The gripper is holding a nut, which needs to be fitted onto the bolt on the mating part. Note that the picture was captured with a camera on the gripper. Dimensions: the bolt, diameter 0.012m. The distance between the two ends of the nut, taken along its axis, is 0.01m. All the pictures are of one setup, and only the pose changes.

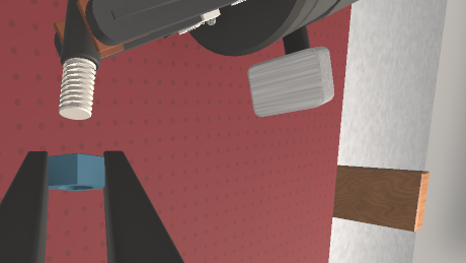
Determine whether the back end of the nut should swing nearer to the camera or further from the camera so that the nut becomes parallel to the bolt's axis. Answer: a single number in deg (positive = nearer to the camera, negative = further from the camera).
2

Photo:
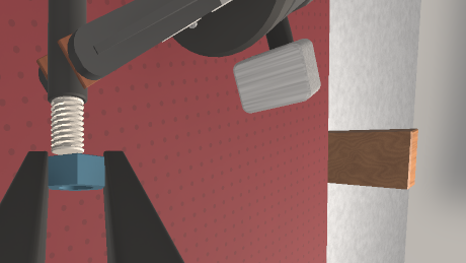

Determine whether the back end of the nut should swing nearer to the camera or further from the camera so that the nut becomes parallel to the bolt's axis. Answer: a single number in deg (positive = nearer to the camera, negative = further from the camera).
0

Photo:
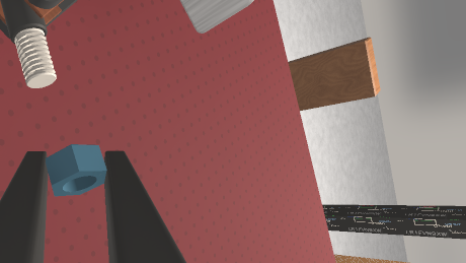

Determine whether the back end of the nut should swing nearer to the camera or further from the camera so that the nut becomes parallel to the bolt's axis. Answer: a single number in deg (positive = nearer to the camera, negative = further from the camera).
-15

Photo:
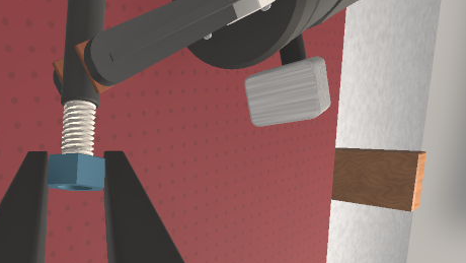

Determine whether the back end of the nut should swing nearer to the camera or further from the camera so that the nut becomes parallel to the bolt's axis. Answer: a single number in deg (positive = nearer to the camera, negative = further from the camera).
0

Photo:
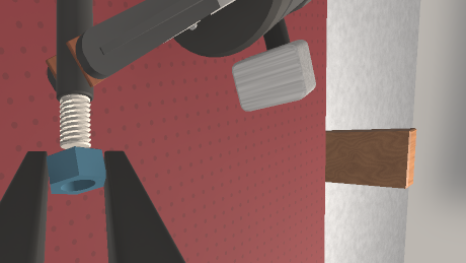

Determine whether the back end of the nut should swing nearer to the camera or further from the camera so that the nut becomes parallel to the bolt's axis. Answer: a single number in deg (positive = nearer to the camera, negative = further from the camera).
-10

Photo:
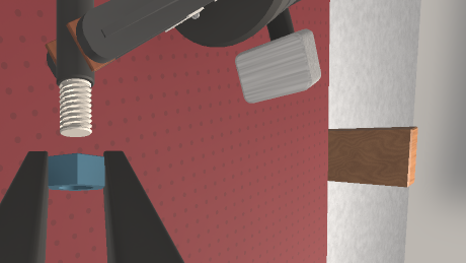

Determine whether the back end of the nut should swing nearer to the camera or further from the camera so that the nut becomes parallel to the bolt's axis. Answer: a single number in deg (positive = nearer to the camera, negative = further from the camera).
0

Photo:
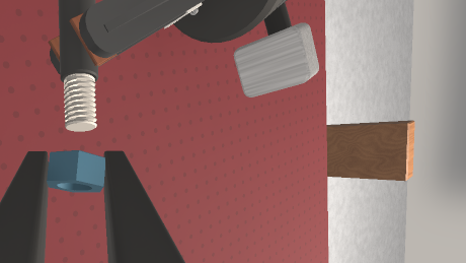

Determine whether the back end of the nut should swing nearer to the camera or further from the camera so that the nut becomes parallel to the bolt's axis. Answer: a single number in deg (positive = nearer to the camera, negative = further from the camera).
-5

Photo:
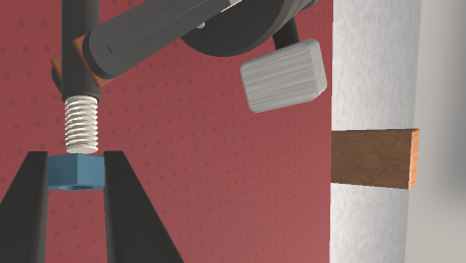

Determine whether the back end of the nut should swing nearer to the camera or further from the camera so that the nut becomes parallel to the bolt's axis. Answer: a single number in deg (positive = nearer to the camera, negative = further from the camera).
0
